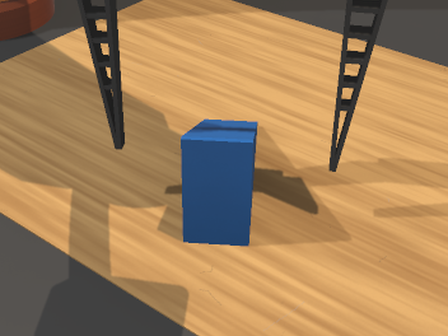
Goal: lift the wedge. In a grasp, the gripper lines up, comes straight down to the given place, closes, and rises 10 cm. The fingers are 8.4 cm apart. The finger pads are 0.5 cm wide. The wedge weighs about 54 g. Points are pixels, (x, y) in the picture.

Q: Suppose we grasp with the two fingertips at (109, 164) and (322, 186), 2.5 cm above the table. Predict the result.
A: It's held firmly, and lifts cleanly.
